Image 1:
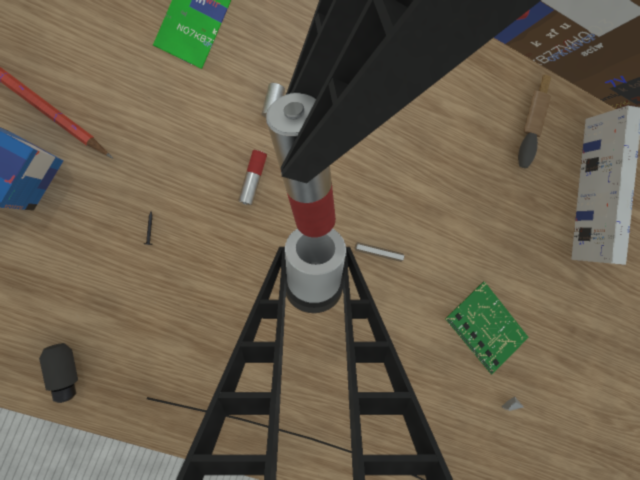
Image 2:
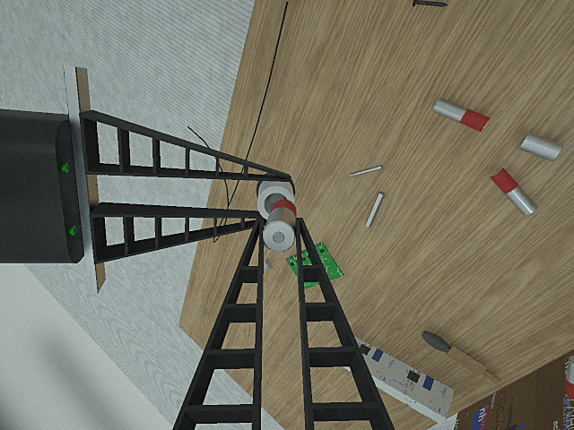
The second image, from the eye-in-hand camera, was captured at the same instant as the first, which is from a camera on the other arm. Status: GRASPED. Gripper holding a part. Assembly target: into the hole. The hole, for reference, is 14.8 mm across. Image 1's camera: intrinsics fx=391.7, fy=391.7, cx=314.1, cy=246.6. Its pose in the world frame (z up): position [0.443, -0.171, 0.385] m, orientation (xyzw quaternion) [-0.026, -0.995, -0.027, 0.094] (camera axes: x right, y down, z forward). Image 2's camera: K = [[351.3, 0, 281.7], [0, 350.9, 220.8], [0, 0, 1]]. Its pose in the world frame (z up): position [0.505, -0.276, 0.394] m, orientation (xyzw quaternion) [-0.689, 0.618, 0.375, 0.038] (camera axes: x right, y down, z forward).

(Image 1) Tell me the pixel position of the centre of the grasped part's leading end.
(315, 220)
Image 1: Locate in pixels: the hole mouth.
(315, 247)
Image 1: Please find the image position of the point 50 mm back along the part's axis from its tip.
(294, 112)
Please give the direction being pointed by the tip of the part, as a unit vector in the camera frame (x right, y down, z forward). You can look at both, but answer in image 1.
[0.10, 0.46, 0.88]
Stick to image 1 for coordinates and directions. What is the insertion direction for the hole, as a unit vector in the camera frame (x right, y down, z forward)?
[-0.03, 0.54, 0.84]
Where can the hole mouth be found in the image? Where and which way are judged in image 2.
(276, 204)
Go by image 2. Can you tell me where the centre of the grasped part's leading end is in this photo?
(283, 211)
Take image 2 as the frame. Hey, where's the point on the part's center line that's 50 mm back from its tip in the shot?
(278, 237)
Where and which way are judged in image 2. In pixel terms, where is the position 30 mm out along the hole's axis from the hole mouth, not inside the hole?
(276, 224)
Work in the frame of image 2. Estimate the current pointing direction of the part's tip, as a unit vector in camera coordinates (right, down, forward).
[0.05, -0.25, 0.97]
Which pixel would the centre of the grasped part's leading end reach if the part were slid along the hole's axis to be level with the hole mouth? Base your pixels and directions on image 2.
(283, 204)
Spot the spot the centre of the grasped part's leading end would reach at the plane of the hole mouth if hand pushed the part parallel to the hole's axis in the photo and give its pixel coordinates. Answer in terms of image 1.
(314, 238)
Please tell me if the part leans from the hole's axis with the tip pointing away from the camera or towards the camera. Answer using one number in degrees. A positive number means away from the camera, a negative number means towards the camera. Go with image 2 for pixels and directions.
8
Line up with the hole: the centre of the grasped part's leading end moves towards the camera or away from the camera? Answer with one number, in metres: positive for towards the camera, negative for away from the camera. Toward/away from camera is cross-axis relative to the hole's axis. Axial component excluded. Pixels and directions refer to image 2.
0.0004
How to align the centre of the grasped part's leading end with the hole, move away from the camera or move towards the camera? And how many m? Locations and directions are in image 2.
Towards, 0.0004 m
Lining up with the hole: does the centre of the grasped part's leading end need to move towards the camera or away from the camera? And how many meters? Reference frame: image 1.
Towards, 0.0042 m
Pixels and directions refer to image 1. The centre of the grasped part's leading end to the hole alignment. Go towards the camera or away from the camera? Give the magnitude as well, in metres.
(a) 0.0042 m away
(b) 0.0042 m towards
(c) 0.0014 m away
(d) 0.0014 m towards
b
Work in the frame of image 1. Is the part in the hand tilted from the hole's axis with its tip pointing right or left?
Right
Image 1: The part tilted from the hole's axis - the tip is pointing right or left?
Right
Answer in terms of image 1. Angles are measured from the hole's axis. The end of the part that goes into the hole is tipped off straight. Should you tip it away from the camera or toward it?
toward
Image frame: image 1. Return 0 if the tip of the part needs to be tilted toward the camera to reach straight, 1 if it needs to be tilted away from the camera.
0
